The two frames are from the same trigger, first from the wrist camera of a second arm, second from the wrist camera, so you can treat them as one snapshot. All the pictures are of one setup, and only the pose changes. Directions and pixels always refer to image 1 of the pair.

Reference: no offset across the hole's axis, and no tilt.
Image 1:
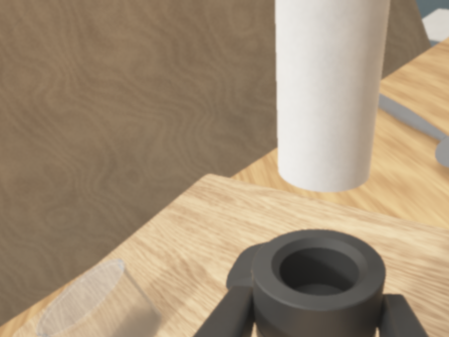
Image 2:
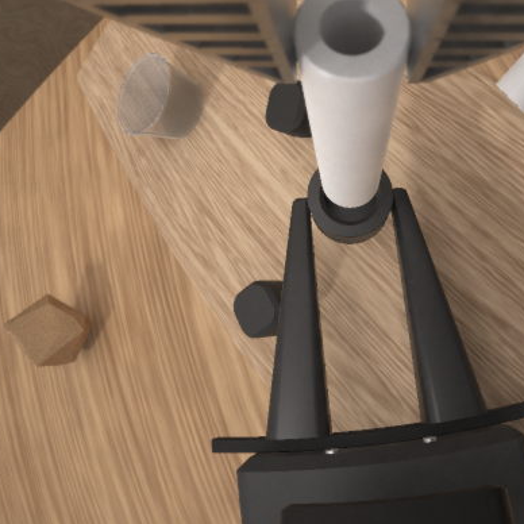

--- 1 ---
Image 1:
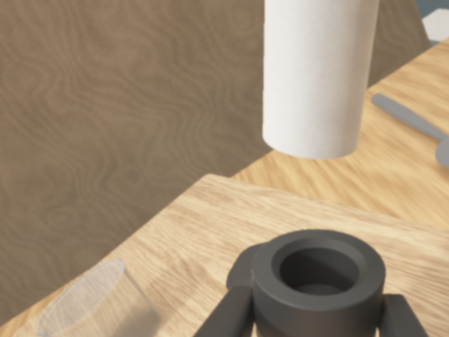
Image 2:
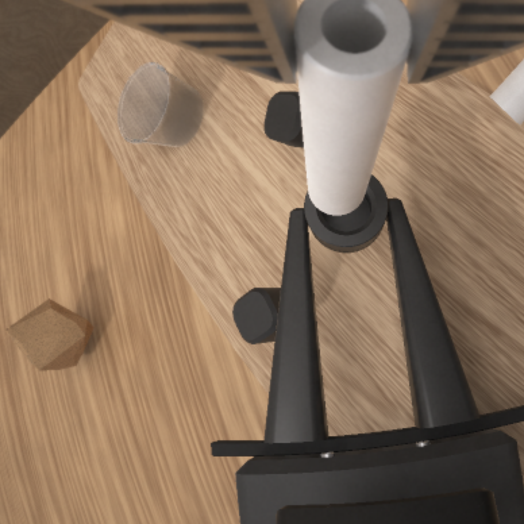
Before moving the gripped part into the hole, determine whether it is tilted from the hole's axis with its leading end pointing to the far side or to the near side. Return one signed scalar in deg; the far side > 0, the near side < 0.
-1

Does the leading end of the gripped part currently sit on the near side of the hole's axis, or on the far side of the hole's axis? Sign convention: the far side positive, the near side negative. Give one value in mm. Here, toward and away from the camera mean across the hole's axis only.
0.5
